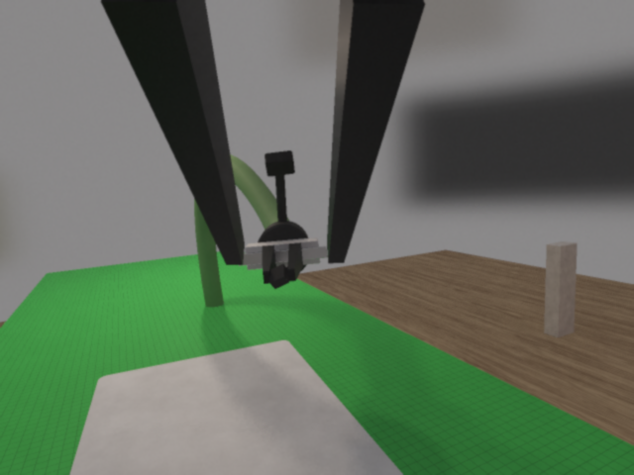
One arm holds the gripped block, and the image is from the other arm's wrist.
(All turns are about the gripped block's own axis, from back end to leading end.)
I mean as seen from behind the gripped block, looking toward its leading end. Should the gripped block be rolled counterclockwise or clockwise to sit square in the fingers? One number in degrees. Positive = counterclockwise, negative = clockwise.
25

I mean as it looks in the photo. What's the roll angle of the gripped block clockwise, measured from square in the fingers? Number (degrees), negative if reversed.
-25

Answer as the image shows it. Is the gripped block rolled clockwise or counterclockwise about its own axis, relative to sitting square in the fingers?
counterclockwise
